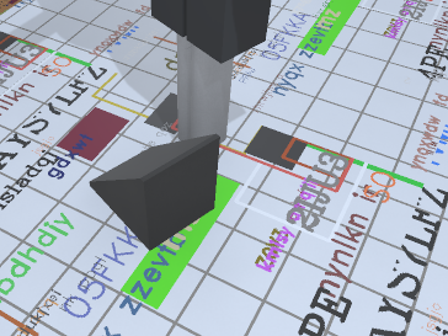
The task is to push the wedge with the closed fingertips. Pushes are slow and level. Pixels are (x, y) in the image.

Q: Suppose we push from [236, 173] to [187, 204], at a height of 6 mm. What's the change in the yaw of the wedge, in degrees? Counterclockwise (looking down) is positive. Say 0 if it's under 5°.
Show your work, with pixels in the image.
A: In the image, it goes mostly left.
The center of mass is at [158, 183]. Projected to the push's height, it's at [159, 197].
The push's line passes below the center of mass.
Pushing left, below the center of mass, turns it clockwise.
Answer: -23
